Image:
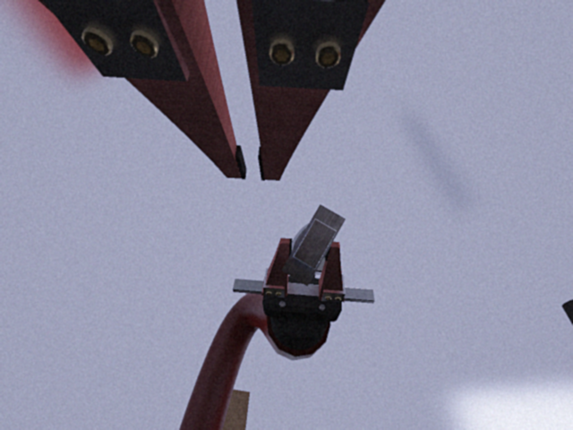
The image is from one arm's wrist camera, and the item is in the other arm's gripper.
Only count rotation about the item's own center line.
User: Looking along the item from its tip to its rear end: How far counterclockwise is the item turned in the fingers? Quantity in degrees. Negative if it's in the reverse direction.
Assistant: -27
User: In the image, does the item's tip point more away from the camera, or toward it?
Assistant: Toward
